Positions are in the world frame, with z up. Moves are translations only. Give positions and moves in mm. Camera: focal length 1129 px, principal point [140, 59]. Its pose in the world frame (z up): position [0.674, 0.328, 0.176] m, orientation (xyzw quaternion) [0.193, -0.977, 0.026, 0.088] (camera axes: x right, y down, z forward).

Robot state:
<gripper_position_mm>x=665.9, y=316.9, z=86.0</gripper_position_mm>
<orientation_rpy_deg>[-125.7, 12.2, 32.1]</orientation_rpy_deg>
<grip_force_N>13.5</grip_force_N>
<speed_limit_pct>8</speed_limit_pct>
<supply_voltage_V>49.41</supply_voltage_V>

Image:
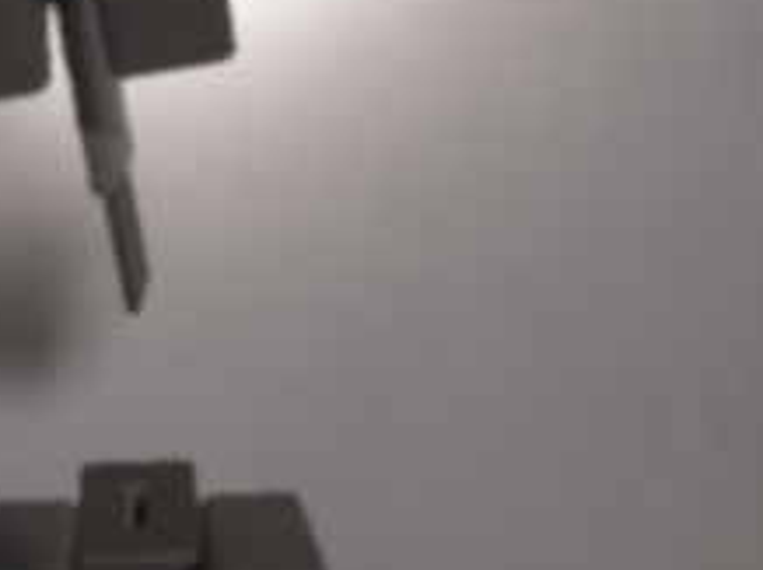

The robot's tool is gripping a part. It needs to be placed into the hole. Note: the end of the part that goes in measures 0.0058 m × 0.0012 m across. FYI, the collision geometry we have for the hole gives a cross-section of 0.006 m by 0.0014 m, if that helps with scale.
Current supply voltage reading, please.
49.41 V
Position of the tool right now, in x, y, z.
x=665.9, y=316.9, z=86.0
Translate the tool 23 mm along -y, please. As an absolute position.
x=665.9, y=293.9, z=86.0
